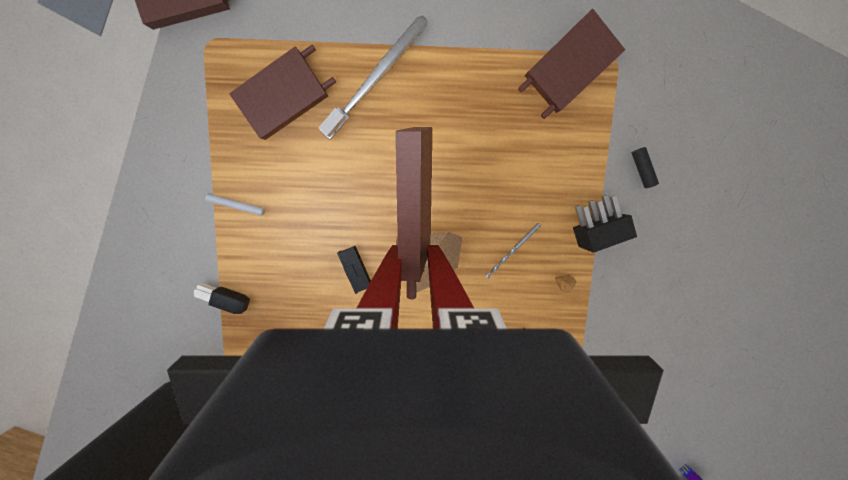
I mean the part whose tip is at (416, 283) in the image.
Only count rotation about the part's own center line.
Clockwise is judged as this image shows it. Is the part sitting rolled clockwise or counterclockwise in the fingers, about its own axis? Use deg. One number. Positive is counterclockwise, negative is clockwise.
-9
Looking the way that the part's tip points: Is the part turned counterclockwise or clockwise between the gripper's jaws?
clockwise
